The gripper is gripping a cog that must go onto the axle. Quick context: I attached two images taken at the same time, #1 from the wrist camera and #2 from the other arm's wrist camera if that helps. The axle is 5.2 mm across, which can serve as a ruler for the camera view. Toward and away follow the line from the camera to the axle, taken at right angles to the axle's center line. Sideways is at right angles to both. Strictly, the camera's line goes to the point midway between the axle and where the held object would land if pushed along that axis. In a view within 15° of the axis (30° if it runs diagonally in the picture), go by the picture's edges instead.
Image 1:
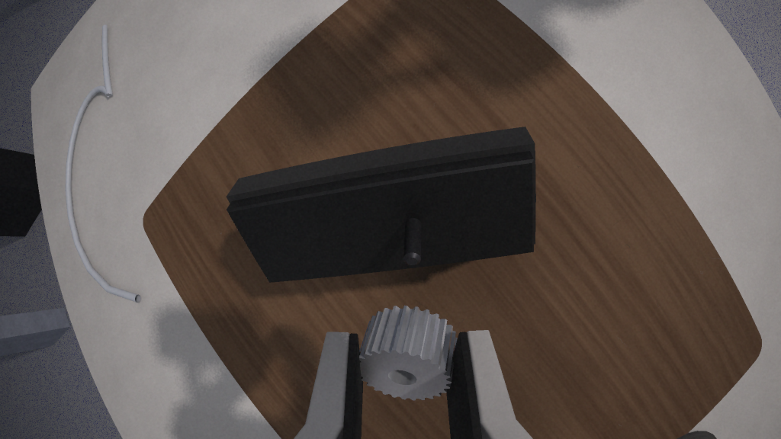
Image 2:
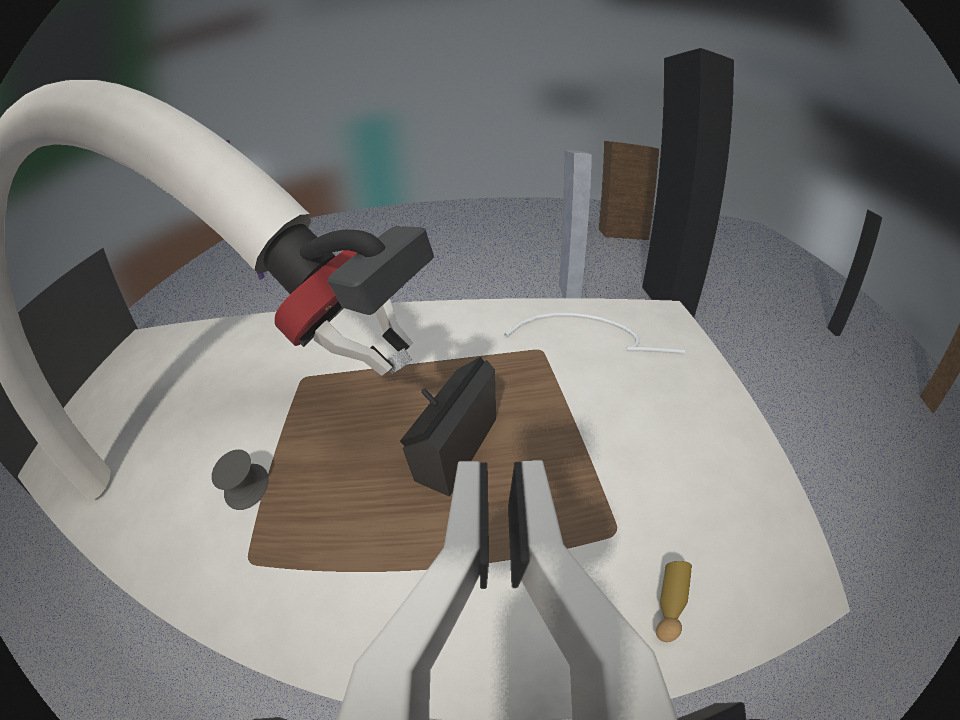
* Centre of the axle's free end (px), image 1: (411,261)
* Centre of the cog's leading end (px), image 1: (412,335)
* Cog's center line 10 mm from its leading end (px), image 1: (403,370)
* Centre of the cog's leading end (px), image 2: (401,366)
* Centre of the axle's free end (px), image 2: (422,389)
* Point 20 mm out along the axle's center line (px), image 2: (407,372)
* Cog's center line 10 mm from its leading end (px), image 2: (395,356)
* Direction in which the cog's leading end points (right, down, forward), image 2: [0.53, 0.83, 0.17]
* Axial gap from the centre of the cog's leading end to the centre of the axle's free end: 27 mm
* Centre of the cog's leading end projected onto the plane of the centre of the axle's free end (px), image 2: (422,390)
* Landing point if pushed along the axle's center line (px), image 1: (414,256)
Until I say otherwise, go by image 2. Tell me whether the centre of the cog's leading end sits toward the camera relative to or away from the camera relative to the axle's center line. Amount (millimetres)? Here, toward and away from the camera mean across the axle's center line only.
2 mm toward
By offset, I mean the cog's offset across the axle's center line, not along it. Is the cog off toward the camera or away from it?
toward
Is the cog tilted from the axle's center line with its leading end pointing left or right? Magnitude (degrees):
8.4° left
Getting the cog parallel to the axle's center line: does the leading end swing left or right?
Right
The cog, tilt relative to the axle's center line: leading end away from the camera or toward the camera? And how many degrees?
1.4° toward
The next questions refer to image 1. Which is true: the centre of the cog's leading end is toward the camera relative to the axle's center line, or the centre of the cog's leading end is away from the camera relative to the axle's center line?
Toward
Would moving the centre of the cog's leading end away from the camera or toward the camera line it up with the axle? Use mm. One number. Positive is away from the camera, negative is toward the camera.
+2
